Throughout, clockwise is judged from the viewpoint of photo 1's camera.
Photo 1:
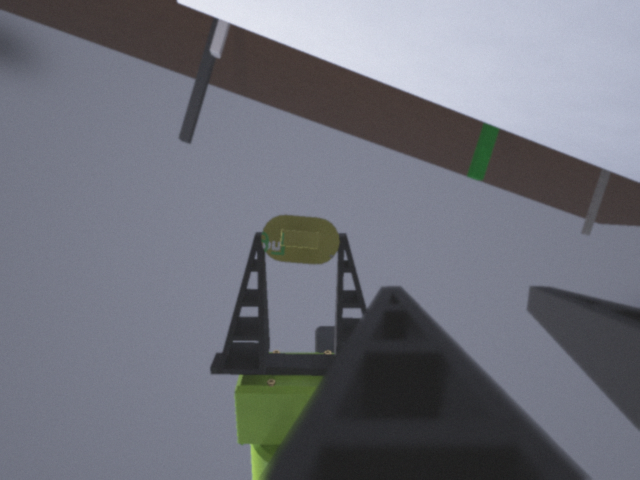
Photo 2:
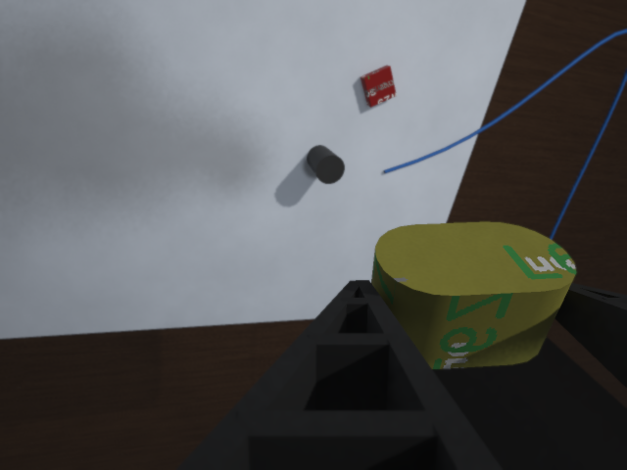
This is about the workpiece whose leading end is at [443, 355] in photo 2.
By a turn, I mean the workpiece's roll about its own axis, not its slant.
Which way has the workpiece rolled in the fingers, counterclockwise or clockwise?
clockwise
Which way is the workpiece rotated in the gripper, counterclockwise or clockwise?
clockwise
